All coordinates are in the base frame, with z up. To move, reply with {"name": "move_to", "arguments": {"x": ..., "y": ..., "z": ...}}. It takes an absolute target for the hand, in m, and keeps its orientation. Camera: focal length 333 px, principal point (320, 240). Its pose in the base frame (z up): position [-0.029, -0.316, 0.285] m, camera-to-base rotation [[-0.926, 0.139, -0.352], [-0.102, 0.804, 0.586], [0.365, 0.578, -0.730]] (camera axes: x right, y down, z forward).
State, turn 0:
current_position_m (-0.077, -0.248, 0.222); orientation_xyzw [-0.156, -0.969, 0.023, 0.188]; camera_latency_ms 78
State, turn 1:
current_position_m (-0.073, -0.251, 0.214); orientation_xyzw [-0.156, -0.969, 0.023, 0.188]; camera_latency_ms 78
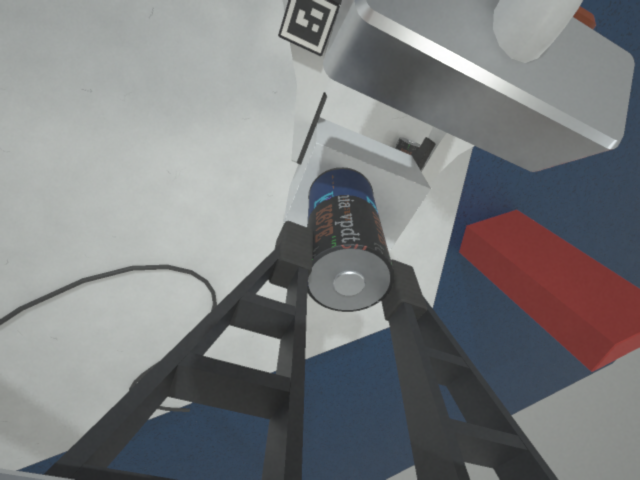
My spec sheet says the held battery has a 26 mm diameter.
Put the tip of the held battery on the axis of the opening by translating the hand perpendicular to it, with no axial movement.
{"name": "move_to", "arguments": {"x": -0.073, "y": -0.251, "z": 0.214}}

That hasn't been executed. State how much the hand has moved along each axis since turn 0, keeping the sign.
(0.004, -0.003, -0.008)
